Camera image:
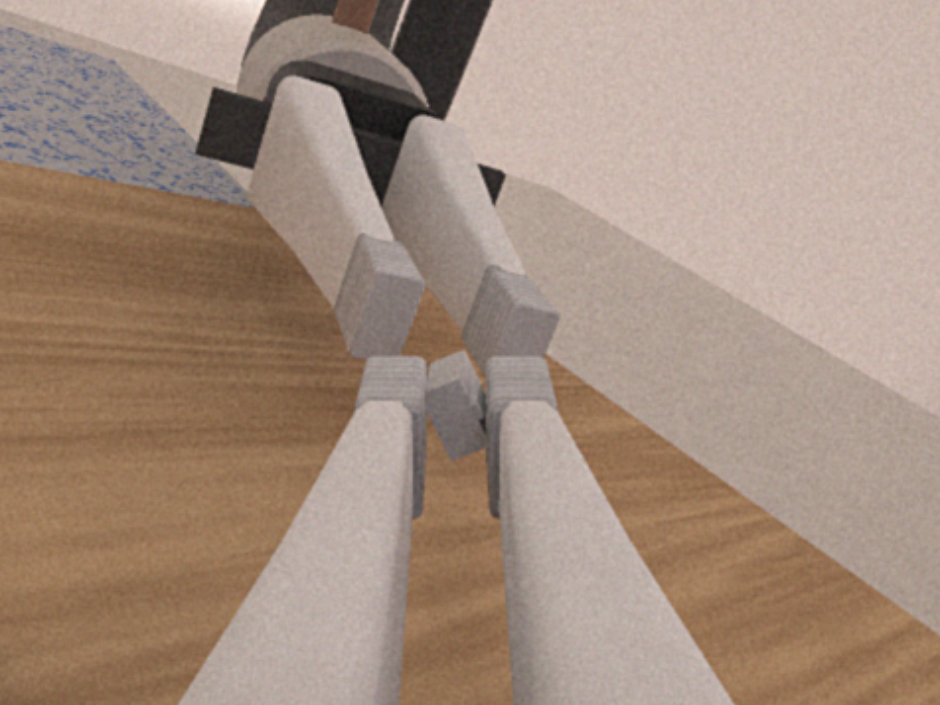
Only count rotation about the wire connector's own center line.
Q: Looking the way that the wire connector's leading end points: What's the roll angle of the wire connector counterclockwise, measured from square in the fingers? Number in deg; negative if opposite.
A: 24.5
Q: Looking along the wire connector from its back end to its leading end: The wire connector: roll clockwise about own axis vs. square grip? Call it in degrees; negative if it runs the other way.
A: -24.5
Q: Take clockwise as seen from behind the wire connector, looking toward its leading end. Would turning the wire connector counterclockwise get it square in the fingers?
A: No
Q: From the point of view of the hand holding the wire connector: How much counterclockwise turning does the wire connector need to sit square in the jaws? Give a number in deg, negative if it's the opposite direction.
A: -24.5
